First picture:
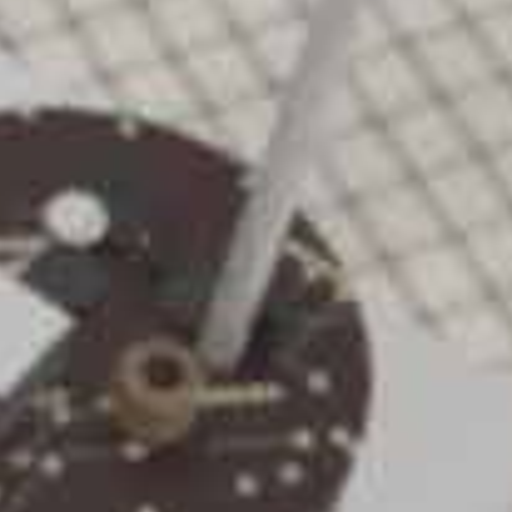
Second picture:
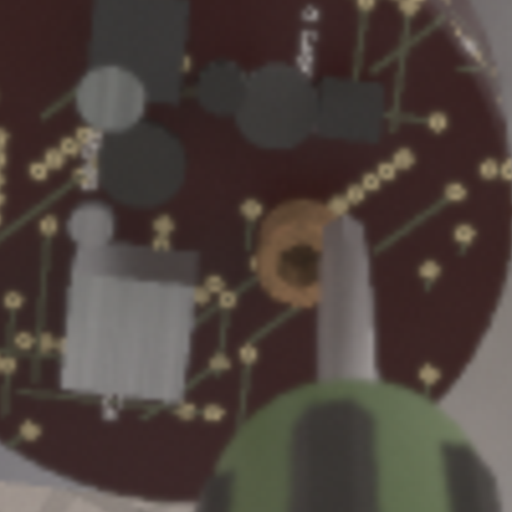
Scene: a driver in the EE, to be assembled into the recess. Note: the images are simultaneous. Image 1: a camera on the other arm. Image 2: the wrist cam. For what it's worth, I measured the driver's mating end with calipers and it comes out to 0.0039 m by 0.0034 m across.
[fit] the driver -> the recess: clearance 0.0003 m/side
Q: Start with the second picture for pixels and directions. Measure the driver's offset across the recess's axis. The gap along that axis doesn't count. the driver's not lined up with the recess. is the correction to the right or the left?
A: to the left

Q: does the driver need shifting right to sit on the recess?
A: no

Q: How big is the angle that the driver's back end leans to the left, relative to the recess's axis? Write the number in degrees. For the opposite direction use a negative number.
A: 0

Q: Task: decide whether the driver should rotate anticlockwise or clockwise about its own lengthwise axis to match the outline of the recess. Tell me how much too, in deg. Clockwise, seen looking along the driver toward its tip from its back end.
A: Hard to tell from this view: probably between 23° clockwise and 5° anticlockwise. A closer look or another angle would help.

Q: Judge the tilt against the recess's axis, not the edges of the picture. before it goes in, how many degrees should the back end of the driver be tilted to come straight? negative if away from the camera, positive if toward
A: -8°

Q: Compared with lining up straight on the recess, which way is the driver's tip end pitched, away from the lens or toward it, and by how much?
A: Away from the lens, 8°

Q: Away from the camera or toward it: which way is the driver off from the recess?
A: toward

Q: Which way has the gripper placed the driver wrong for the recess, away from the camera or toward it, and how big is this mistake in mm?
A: Toward the camera, 3.6 mm.
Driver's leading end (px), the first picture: (217, 354)
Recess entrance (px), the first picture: (162, 372)
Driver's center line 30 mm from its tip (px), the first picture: (301, 119)
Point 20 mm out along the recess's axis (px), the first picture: (195, 241)
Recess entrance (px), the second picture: (301, 266)
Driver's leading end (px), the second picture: (343, 236)
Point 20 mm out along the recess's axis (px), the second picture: (296, 361)
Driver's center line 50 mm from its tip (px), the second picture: (348, 409)
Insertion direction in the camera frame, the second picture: [0.00, -0.39, 0.92]
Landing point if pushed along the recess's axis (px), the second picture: (343, 228)
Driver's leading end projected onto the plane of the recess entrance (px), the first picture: (214, 364)

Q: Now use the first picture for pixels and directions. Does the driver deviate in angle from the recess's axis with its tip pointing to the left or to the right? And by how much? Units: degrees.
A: Left, 3°

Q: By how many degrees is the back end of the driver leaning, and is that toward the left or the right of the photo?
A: 3°, toward the right.
